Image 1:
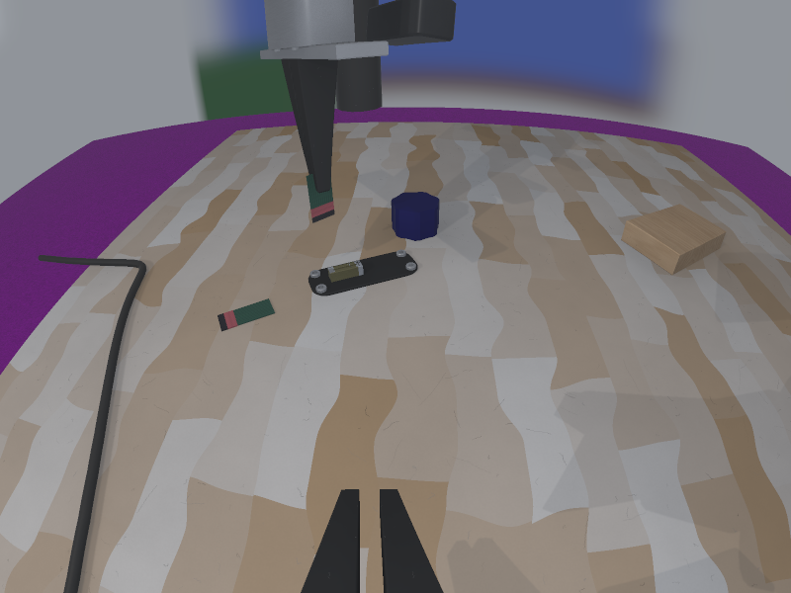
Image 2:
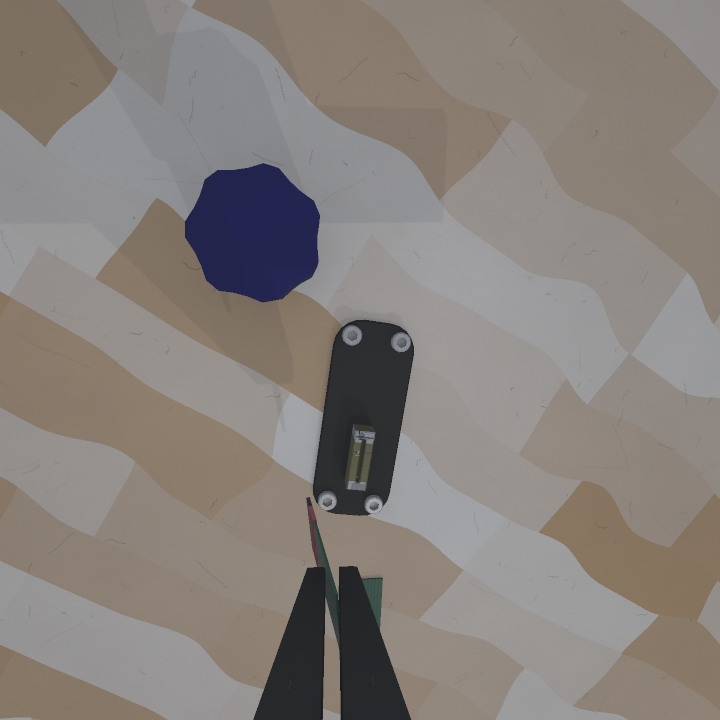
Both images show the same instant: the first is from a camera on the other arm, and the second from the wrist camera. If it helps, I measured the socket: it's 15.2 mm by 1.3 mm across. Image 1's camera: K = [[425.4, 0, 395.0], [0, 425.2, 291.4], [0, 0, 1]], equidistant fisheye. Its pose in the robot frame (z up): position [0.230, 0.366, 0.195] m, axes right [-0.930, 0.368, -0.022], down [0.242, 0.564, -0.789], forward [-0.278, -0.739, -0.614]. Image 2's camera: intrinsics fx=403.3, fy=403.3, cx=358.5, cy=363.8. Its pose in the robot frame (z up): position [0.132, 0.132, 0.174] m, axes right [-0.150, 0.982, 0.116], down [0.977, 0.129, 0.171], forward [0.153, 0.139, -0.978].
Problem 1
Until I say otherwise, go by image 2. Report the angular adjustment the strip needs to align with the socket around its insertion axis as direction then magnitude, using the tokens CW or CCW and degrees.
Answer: CW 14
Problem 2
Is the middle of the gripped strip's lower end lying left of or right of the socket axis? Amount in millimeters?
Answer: 17 mm left
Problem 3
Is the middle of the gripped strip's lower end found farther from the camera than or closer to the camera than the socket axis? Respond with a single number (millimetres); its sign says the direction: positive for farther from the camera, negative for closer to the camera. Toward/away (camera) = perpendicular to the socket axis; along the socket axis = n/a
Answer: +2
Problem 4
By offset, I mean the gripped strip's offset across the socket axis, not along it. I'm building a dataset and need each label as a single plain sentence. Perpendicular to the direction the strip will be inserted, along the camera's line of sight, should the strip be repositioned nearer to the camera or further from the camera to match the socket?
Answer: It should be repositioned nearer to the camera.
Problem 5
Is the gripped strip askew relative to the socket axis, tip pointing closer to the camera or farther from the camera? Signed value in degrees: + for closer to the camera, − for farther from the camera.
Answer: +4
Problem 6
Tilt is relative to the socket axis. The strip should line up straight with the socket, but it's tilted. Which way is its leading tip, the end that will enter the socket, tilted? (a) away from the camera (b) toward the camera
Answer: b
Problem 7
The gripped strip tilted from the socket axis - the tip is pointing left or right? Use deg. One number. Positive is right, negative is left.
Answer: -9
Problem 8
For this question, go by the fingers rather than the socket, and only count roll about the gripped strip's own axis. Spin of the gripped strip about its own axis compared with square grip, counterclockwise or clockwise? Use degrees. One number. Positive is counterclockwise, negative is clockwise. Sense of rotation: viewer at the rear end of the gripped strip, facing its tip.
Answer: +5
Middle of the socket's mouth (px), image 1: (345, 266)
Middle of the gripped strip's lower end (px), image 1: (323, 218)
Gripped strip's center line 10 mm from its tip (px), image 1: (322, 204)
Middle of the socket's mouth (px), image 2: (360, 461)
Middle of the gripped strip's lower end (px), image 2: (310, 522)
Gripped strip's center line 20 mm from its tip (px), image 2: (326, 577)
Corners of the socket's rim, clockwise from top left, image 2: (362, 439), (366, 439), (359, 483), (355, 482)
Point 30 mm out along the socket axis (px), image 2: (374, 509)
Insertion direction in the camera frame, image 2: [-0.12, -0.17, 0.98]
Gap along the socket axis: 27 mm
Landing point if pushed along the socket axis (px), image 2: (310, 476)
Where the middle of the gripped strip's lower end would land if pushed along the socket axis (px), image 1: (328, 256)
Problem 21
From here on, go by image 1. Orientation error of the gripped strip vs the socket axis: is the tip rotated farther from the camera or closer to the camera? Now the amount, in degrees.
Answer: 10° farther
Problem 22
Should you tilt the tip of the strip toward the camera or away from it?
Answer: toward
